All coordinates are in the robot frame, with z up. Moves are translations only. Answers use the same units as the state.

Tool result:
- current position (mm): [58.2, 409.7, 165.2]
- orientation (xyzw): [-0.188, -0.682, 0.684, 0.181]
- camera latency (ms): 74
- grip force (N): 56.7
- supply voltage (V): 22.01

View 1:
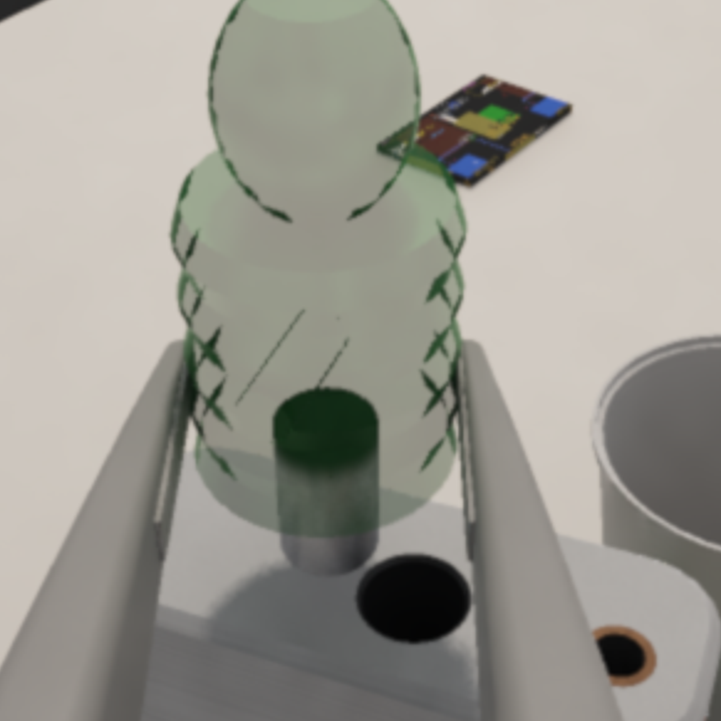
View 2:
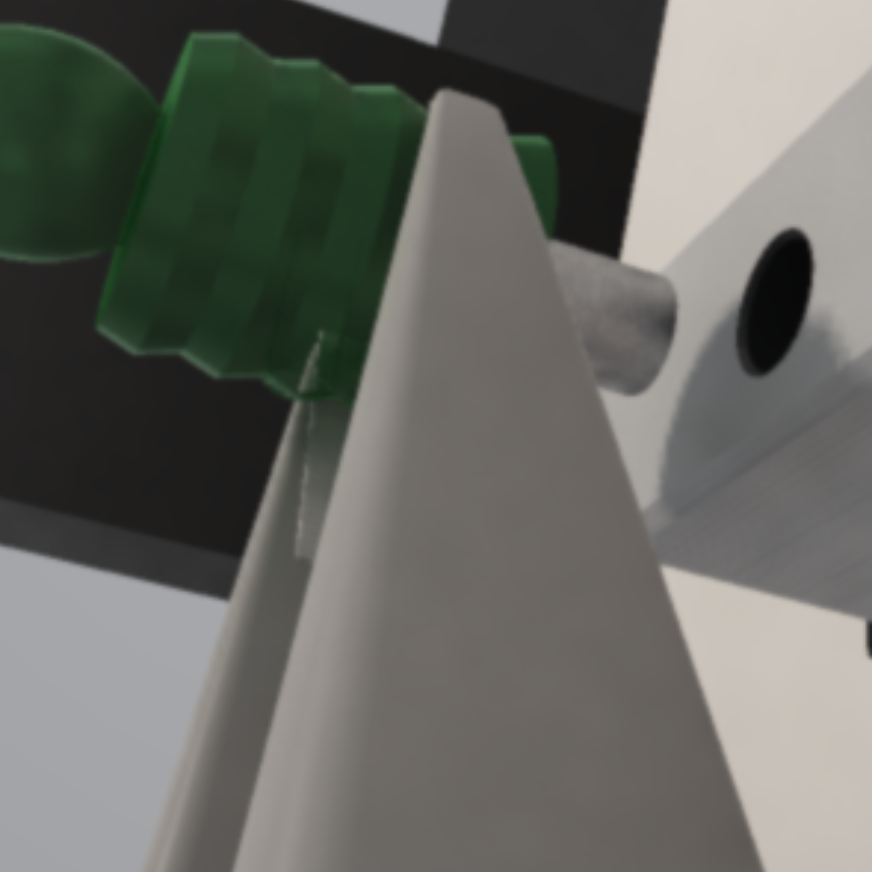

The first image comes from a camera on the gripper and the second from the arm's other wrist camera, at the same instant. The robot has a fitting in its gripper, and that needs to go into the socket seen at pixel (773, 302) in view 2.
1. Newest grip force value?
56.7 N
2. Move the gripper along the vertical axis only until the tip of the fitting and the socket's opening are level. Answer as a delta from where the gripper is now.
[0.0, 0.0, -7.8]
